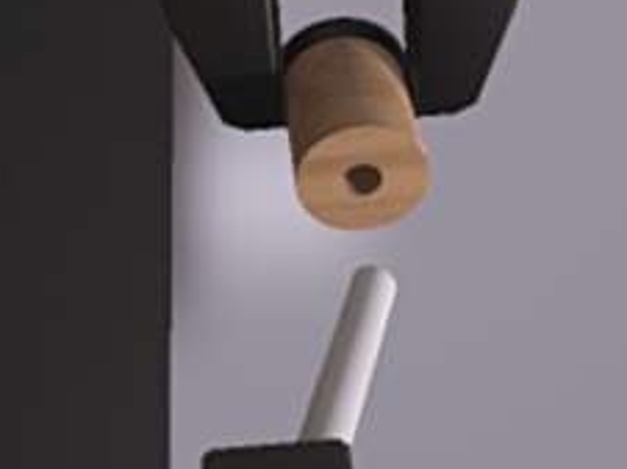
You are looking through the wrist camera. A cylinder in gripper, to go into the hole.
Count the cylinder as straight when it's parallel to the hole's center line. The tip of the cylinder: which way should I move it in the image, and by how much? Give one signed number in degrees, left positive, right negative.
21°
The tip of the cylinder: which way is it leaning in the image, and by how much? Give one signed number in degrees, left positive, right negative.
-21°
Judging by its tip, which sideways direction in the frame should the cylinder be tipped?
Left
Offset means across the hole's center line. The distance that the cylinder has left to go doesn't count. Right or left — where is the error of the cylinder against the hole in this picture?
Left
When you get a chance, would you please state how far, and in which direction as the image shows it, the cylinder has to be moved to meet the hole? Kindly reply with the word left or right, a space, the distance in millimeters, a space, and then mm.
right 0.9 mm
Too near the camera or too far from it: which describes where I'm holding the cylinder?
Too near the camera.
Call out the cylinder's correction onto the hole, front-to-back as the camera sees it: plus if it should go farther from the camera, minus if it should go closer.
+10.1 mm
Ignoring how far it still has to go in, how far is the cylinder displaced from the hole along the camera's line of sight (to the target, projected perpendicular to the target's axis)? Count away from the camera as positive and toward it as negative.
-10.1 mm
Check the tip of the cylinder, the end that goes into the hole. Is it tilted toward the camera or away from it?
Away from it
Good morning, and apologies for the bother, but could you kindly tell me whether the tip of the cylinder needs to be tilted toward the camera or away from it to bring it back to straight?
Toward
